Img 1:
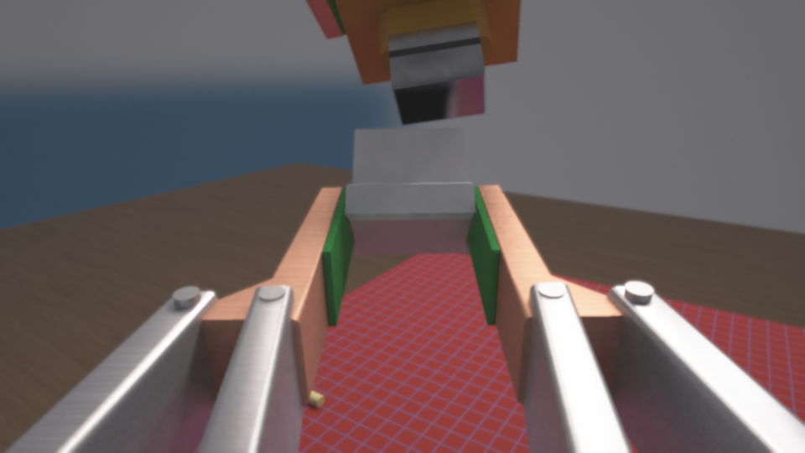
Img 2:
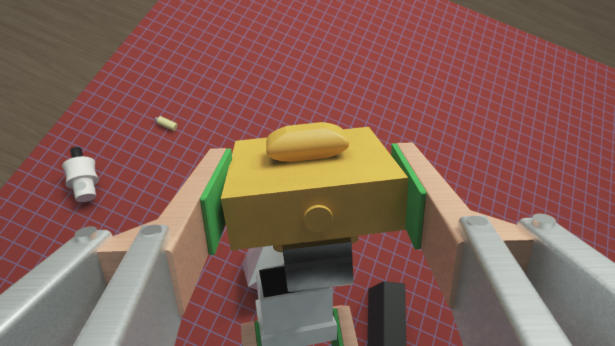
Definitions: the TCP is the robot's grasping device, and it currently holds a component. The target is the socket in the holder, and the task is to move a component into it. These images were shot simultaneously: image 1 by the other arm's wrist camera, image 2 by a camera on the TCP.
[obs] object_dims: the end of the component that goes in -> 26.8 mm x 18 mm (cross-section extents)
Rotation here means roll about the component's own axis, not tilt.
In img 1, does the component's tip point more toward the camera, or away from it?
Toward

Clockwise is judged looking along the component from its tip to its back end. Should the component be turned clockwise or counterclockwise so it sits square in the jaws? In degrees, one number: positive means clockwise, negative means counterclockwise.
-5
